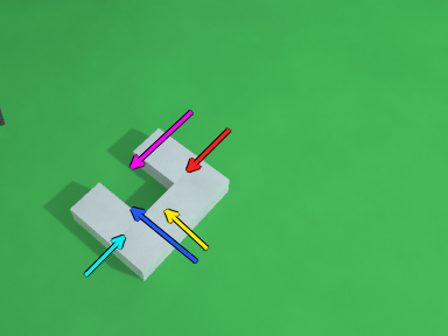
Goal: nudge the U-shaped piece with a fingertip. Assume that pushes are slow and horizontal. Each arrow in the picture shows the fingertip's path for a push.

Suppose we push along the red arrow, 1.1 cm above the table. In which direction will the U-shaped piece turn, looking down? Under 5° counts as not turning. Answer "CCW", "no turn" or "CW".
no turn
